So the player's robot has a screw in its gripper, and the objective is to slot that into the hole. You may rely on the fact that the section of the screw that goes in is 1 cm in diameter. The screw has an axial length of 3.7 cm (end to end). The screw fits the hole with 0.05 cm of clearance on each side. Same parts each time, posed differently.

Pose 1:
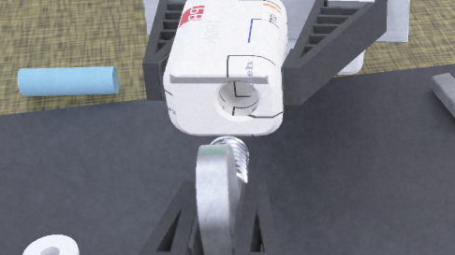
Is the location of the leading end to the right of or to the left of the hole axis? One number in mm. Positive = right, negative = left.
-0.5

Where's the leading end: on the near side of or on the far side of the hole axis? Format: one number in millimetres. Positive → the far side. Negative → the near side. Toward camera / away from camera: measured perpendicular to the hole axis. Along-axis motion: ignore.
-2.4

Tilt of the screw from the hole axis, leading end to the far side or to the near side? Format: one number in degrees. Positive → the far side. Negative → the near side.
4.4

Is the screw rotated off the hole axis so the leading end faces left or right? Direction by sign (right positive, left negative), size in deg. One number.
-2.4

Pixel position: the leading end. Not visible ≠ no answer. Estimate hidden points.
(228, 152)

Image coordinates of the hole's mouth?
(238, 101)

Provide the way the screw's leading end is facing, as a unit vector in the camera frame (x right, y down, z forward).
[-0.09, -0.64, 0.77]

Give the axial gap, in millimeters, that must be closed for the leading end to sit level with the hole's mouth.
25.0 mm

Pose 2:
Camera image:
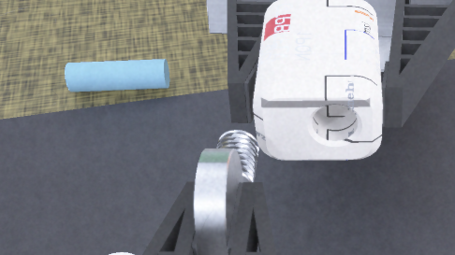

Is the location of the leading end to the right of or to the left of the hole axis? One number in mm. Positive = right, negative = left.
-22.4

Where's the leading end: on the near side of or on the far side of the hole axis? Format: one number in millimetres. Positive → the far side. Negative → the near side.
4.8

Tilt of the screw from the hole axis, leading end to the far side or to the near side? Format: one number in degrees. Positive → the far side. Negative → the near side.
0.2

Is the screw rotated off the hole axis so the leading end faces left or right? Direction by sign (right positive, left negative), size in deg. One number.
1.5

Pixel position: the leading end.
(238, 144)

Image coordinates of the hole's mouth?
(334, 125)

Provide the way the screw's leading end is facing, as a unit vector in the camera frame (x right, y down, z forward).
[0.01, -0.72, 0.69]

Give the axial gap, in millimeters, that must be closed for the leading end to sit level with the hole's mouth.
4.4 mm

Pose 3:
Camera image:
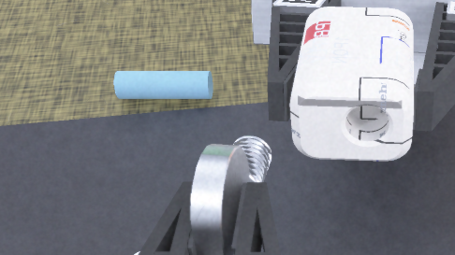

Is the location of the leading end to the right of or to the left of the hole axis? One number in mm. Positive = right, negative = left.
-26.6

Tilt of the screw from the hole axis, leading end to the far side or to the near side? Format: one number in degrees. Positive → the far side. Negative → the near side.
3.0

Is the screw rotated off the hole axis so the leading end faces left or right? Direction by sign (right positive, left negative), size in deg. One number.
4.6

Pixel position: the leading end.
(252, 151)

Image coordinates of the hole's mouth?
(367, 126)

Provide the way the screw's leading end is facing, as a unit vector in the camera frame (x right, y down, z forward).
[0.12, -0.64, 0.76]

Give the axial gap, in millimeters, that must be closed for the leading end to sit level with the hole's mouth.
12.2 mm

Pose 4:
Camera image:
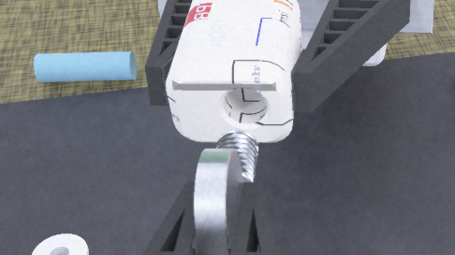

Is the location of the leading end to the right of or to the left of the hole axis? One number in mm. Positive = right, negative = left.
0.1

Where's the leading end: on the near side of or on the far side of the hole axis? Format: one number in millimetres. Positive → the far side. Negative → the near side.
0.0

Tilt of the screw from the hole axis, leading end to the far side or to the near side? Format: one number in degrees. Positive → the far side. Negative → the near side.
0.0

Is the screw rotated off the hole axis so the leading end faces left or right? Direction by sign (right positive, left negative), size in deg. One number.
-0.2

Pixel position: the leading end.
(238, 144)

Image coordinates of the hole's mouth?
(244, 108)

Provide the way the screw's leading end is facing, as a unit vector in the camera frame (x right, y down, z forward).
[0.00, -0.72, 0.69]

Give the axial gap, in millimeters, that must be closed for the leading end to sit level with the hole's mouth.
13.9 mm

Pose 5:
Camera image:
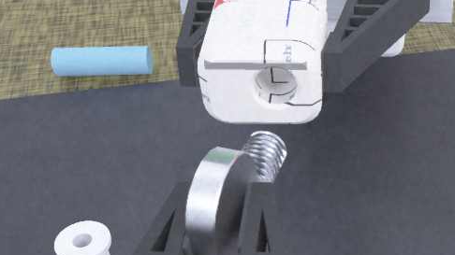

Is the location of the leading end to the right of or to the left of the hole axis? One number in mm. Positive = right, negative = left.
0.4

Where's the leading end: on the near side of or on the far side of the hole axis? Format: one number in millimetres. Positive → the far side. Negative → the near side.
2.6

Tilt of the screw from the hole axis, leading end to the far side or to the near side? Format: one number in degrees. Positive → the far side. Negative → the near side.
-4.3

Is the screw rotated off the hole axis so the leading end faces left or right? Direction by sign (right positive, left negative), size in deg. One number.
14.4

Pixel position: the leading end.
(268, 146)

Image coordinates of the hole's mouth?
(275, 88)

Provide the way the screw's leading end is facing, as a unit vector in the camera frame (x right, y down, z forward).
[0.27, -0.70, 0.66]

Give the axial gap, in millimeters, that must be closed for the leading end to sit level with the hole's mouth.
19.6 mm

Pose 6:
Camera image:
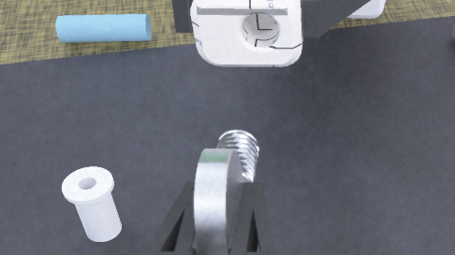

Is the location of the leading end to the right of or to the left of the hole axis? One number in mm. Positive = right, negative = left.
0.0

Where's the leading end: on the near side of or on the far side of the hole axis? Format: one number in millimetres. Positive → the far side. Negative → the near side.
0.0

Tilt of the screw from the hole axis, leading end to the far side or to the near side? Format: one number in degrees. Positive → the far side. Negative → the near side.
0.0

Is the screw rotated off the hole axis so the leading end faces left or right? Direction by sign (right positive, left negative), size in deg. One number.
0.0

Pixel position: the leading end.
(238, 144)

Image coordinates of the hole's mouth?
(259, 32)

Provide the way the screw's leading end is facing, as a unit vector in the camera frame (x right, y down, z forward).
[0.01, -0.72, 0.69]

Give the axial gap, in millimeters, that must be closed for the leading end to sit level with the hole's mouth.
49.4 mm

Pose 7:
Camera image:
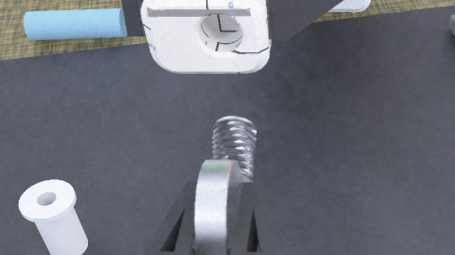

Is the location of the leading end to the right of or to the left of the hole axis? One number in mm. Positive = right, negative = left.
8.0

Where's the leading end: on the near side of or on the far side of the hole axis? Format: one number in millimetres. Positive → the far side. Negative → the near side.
3.9

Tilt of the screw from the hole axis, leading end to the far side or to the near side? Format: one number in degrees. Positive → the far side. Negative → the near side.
-16.3

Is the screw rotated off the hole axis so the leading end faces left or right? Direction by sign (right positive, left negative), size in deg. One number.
-4.7

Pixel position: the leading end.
(235, 127)

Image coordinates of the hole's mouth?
(220, 36)

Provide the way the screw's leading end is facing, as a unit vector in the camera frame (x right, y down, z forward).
[0.01, -0.90, 0.44]

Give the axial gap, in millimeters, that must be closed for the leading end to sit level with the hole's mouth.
28.1 mm

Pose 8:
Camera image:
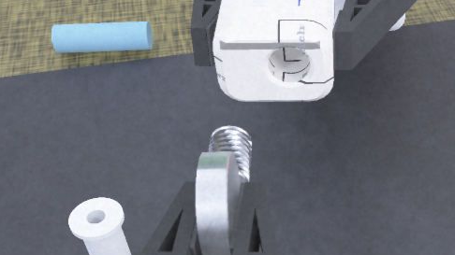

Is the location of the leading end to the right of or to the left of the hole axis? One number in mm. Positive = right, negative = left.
-11.9

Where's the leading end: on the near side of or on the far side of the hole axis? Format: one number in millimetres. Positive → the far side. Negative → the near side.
3.1

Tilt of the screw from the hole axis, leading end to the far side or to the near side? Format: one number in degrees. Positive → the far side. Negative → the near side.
-2.3

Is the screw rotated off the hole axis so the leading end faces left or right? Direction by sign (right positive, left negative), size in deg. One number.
-2.5

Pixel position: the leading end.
(231, 140)

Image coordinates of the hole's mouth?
(288, 67)

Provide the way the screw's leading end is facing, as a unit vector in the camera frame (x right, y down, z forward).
[-0.05, -0.77, 0.63]

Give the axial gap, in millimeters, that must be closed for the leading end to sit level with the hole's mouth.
27.3 mm
